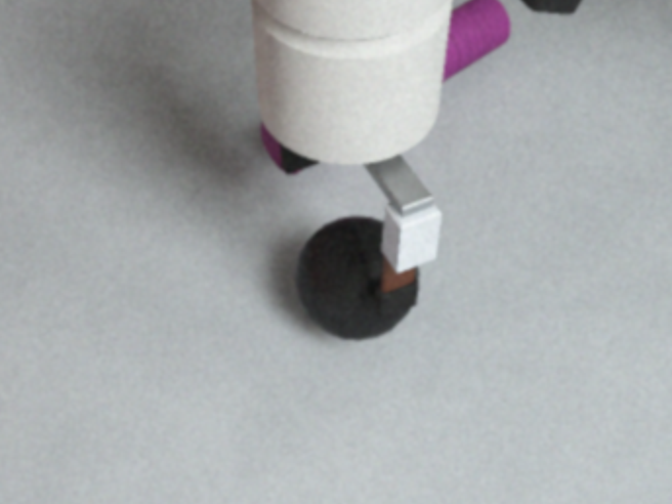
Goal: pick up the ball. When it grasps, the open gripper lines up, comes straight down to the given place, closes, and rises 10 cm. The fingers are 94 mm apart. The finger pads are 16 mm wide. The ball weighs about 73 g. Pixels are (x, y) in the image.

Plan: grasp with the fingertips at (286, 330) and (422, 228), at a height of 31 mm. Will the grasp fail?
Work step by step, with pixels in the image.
Way in: clear.
The fingers overlap it by 31 mm from their tips.
Width at the pads: 61 mm
Once gripped, the pads press on it head-on.
Weight: about 73 g
Center of mass: (356, 278), 0 mm horizontally from the middle of where it's gripped
The pads can hold that.
Answer: No.
